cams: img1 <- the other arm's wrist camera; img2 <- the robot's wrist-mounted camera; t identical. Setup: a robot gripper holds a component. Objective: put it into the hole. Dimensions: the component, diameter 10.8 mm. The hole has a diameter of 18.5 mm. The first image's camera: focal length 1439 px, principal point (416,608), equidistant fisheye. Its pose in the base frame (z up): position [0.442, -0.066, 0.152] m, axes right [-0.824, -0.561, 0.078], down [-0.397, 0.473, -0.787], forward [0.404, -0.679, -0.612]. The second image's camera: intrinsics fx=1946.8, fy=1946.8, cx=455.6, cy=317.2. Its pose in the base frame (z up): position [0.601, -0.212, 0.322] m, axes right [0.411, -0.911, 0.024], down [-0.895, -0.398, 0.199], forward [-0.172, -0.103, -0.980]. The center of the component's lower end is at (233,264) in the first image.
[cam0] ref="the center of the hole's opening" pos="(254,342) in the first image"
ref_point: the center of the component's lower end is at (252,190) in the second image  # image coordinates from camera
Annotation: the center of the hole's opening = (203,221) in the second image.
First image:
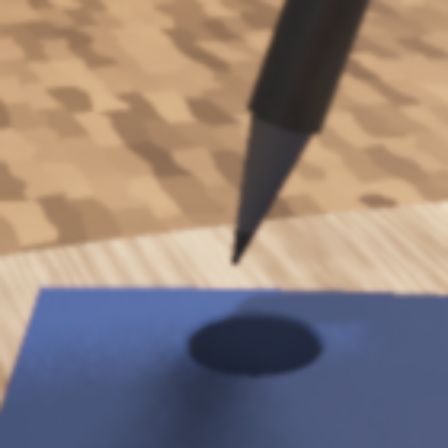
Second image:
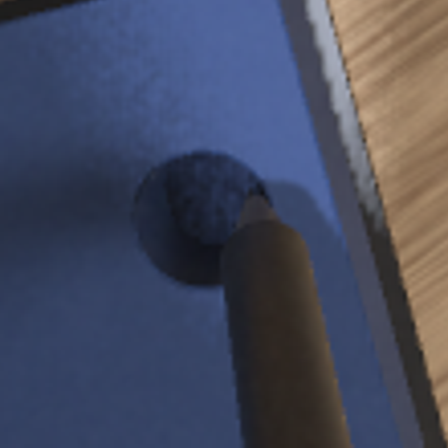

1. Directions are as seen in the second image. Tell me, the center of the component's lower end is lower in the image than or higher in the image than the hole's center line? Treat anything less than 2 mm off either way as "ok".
Higher
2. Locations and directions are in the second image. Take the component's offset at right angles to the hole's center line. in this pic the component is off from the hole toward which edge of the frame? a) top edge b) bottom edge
a
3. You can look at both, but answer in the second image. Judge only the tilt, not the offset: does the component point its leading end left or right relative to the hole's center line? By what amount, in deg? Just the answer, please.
Left, 7.8 degrees
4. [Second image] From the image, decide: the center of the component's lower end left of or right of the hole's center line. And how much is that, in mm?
Right, 7.4 mm
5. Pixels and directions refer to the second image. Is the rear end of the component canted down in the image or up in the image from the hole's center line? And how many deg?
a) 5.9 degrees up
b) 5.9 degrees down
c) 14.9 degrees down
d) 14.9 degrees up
c
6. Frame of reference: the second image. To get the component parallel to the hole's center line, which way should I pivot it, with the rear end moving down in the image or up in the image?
Up
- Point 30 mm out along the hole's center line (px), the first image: (260,136)
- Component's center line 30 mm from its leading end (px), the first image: (303,66)
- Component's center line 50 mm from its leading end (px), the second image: (283,367)
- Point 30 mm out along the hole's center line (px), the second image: (178,258)
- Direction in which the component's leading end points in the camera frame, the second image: [-0.16, -0.44, 0.88]
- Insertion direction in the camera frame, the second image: [-0.02, -0.20, 0.98]
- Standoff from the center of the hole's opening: 7.8 mm
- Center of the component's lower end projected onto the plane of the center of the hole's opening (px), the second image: (257,183)
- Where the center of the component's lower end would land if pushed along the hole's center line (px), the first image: (233,314)
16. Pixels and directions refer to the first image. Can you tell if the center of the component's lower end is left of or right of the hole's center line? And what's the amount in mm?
Left, 3.0 mm
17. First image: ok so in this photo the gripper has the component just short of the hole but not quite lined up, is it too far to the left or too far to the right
too far to the left
